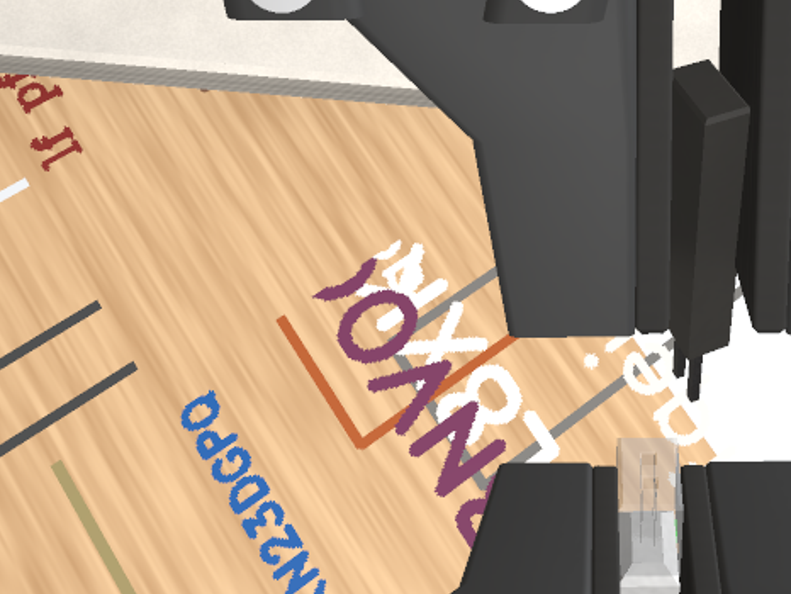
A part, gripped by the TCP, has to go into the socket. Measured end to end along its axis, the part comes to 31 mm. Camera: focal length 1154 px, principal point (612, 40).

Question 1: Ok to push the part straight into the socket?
No. Tilt the part's tail end 9° farther from the camera, pivoting on its tip. Turn it 24° clockwise, as seen from its tail end. Shift the part 2.8 mm left. Then guide it straight in.
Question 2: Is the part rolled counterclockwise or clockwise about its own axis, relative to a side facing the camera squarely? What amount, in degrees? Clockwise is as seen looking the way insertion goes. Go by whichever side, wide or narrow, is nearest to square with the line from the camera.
counterclockwise, 31°
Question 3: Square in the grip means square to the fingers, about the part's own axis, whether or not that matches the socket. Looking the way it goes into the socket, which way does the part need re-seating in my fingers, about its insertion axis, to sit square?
Clockwise
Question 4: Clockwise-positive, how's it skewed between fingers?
-24°
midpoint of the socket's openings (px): (648, 469)
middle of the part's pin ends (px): (685, 385)
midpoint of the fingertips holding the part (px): (695, 260)
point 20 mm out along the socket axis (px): (654, 284)
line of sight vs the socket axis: 42°
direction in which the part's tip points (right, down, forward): [-0.01, 0.80, 0.59]
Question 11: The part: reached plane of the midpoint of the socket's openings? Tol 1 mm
no
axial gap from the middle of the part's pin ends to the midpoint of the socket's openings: 9.4 mm
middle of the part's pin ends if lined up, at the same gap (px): (651, 386)
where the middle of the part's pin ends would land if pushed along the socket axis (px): (681, 468)
